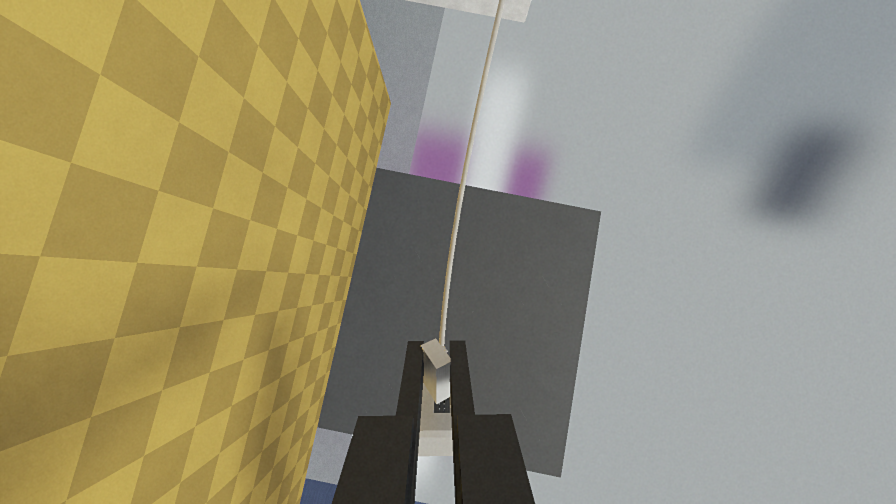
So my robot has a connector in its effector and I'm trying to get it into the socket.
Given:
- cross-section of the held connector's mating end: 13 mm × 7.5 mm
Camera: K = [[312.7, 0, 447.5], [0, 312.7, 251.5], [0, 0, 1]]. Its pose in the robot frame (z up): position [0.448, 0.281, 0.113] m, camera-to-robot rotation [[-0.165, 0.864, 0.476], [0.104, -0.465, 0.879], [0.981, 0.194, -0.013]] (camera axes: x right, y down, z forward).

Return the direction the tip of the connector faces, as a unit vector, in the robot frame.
[0.98, 0.11, 0.14]

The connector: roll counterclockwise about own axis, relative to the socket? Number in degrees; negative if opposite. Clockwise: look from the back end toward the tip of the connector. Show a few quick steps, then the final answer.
Across its tip, its midline runs from [429, 393] to [442, 386]
Matched to the socket, that would run from [428, 390] to [444, 390]
So it's rolled about 30° counterclockwise
Final answer: +30

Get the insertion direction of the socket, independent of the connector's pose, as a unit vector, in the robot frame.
[0.98, 0.11, 0.14]

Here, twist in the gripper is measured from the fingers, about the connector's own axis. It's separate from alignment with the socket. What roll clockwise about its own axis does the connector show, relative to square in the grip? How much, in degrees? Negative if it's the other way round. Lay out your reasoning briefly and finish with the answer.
Across its tip, its midline runs from [429, 393] to [442, 386]
Square in the fingers, that would run from [428, 390] to [444, 390]
So it's rolled about 30° counterclockwise
Final answer: -30

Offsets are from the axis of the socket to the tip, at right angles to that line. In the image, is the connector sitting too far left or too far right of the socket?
Left

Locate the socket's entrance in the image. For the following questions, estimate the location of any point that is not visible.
[441, 399]

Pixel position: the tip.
[436, 390]

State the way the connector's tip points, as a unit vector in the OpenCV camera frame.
[-0.02, 0.83, 0.56]

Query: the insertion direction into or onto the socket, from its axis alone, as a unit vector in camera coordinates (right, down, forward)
[-0.02, 0.83, 0.56]

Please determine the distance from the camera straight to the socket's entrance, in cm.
17.8 cm

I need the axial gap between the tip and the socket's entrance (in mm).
8.8 mm

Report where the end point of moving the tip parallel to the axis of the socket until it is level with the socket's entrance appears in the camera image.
[436, 400]

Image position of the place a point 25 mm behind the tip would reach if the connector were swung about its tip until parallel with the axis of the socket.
[436, 358]
